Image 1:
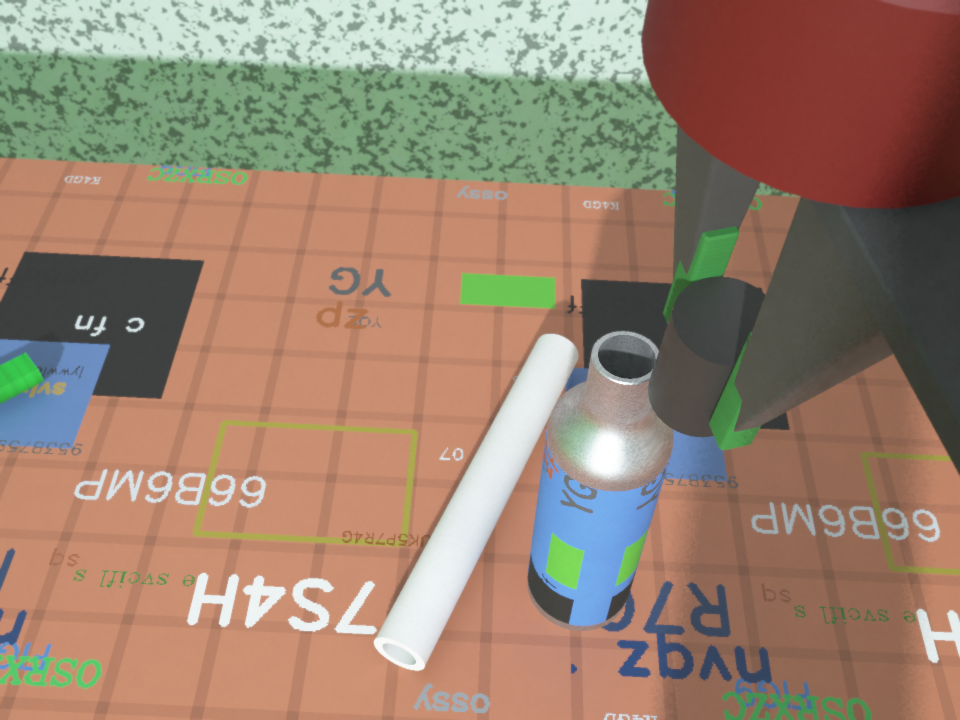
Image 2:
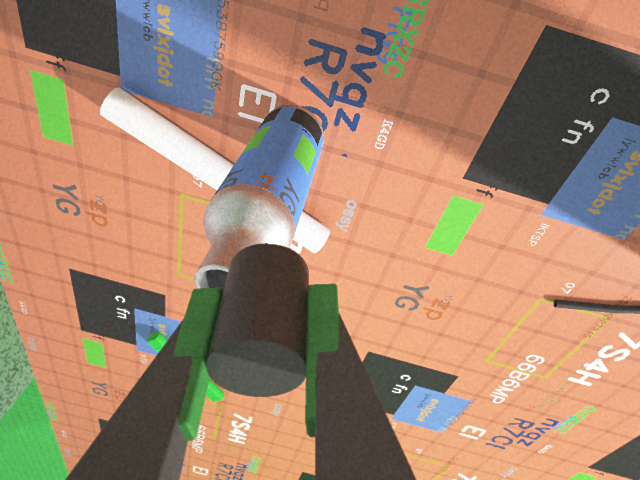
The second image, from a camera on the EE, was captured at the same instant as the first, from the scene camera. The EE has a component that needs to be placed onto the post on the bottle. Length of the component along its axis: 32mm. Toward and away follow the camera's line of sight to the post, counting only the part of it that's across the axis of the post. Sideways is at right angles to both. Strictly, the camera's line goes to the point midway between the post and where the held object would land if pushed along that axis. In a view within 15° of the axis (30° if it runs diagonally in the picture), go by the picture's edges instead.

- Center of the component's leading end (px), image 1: [695, 395]
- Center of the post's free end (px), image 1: [626, 356]
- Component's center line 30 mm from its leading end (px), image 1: [724, 325]
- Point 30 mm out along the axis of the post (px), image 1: [645, 270]
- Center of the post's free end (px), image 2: [220, 286]
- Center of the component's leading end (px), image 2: [269, 272]
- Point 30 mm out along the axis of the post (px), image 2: [182, 366]
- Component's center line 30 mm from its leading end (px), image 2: [258, 363]
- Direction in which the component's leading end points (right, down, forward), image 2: [-0.01, -0.64, 0.77]
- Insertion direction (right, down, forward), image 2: [0.14, -0.60, 0.79]
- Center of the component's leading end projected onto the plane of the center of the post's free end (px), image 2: [272, 264]
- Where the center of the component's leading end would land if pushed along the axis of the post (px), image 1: [692, 404]
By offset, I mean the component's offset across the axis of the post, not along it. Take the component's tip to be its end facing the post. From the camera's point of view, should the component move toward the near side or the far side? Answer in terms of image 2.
Toward the far side.
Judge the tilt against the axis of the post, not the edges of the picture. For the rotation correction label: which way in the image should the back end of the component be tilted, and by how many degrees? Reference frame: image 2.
Left, 8.6°
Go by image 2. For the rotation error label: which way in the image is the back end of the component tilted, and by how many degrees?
Right, 8.6°
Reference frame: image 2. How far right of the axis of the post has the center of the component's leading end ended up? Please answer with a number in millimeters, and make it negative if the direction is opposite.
12
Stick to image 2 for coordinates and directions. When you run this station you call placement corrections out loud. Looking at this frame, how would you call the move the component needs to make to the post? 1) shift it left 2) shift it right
1
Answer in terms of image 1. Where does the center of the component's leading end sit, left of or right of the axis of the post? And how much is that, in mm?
Right, 18 mm
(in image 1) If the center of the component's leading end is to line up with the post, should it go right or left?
Left
